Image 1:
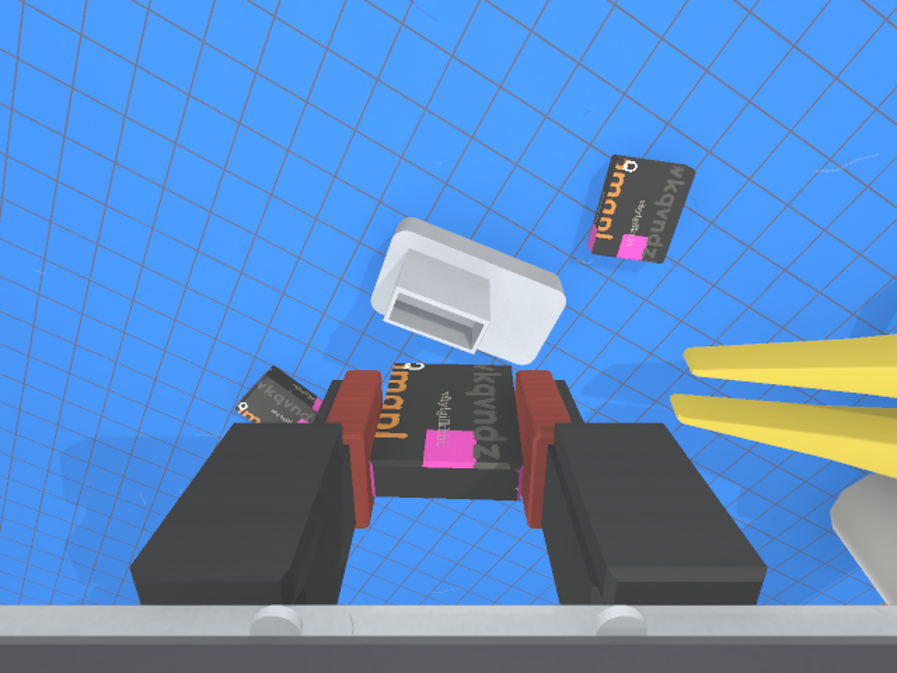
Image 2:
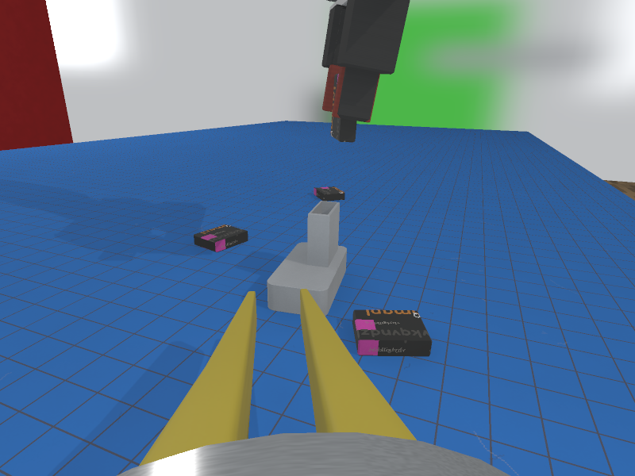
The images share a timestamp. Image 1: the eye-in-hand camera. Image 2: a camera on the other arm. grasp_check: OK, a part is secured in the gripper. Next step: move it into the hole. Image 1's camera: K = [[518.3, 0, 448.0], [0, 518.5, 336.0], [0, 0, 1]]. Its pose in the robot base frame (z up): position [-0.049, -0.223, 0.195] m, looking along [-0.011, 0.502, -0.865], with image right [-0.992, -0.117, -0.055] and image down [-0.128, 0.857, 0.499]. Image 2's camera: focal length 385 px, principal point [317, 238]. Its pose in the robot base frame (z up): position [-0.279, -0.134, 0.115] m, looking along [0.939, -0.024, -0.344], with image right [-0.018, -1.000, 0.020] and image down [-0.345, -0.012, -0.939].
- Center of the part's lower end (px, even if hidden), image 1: [452, 378]
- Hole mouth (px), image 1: [436, 322]
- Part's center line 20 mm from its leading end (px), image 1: [449, 431]
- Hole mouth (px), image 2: [324, 207]
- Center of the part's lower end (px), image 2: [342, 139]
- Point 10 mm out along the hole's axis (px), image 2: [325, 191]
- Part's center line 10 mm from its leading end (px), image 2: [343, 121]
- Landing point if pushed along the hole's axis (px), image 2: [339, 210]
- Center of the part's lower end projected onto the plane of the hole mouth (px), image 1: [459, 300]
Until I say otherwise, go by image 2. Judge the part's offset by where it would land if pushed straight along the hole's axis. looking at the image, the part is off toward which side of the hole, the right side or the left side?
the right side
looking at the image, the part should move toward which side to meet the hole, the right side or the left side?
the left side
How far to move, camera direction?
5.6 mm away from the camera.
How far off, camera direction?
5.6 mm too close to the camera.
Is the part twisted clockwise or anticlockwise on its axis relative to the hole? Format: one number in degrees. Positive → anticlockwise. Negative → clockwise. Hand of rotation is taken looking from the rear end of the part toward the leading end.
22
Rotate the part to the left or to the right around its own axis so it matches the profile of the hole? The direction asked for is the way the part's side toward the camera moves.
Left
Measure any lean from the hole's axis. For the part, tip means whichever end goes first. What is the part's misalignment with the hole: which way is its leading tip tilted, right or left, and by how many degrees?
Left, 2 degrees
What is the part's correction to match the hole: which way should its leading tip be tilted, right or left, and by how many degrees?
Right, 2 degrees
